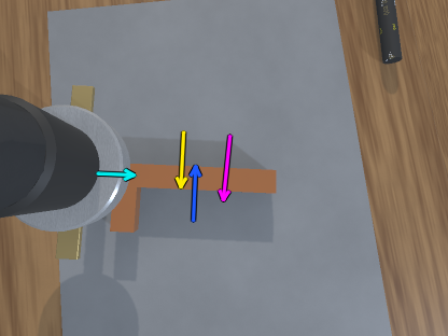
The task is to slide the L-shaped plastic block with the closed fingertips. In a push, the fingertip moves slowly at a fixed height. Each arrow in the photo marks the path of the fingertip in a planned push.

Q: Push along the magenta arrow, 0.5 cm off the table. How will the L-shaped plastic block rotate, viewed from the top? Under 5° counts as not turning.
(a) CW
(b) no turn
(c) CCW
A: a

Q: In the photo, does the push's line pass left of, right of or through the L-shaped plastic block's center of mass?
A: Right of it

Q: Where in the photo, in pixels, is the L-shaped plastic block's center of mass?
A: (180, 184)

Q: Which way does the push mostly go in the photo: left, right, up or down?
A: down

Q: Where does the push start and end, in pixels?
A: From (230, 136) to (223, 199)
